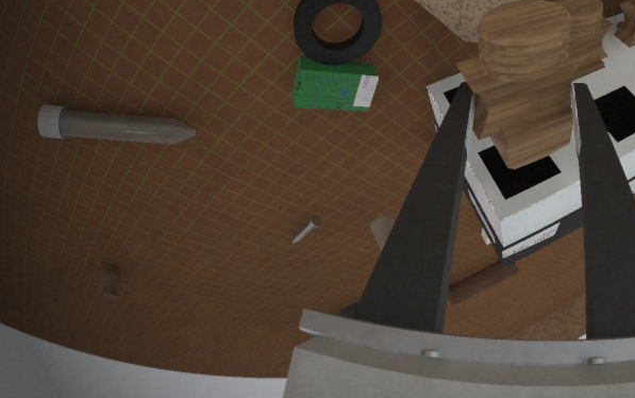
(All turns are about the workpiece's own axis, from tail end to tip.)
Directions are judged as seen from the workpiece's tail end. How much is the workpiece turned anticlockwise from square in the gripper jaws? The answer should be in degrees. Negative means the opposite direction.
+28
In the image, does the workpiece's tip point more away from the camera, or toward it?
Away
